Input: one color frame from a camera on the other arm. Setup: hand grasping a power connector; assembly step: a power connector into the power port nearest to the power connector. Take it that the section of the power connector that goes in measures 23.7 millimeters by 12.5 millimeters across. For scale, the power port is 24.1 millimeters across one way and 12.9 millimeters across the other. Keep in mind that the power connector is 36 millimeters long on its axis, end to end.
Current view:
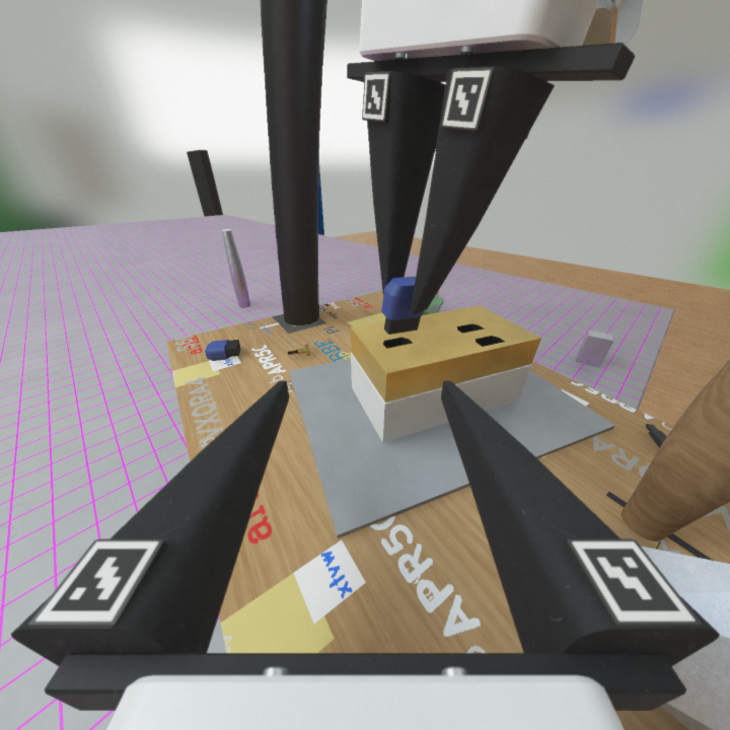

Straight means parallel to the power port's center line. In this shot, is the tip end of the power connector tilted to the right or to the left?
It's tilted to the left.
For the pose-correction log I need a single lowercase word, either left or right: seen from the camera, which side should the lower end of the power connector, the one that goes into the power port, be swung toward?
right
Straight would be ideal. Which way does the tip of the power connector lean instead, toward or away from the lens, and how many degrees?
Away from the lens, 5.3°
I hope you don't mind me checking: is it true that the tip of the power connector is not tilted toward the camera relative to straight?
Yes
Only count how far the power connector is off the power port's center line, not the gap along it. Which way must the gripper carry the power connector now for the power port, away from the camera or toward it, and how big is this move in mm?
Away from the camera, 18 mm.
